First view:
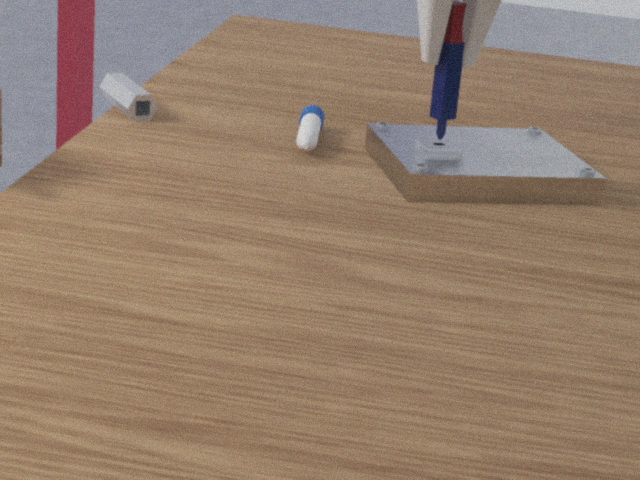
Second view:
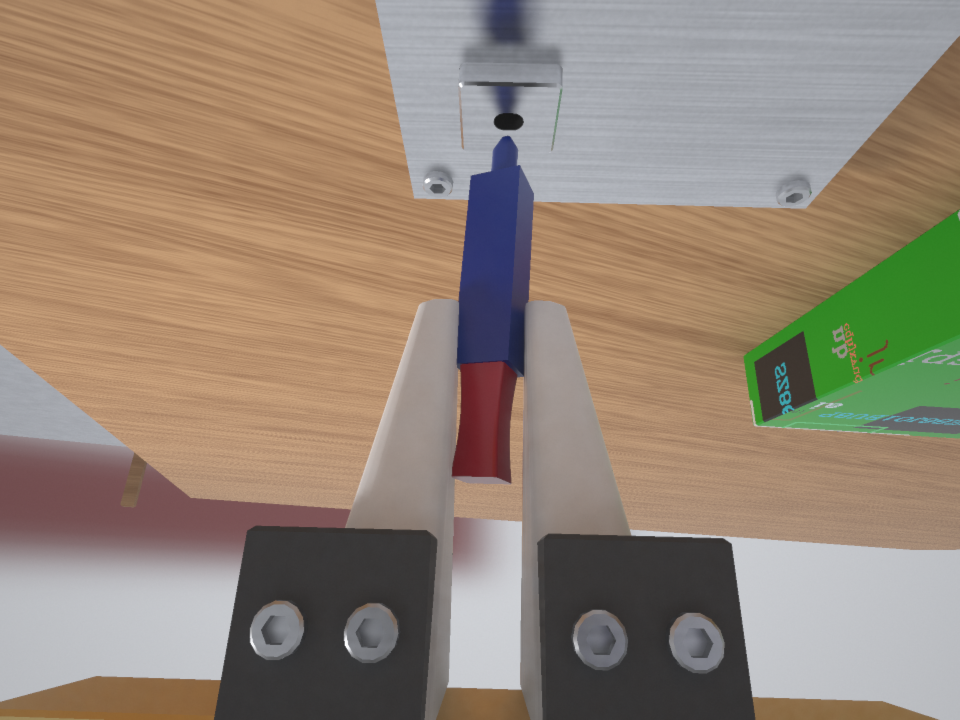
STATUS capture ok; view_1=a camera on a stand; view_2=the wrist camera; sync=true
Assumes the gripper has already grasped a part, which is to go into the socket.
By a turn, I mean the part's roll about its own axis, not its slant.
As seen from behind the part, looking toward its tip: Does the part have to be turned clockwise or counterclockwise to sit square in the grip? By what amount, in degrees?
22° clockwise
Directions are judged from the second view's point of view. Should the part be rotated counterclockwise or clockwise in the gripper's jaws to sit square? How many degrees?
22° clockwise
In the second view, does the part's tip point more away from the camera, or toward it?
away
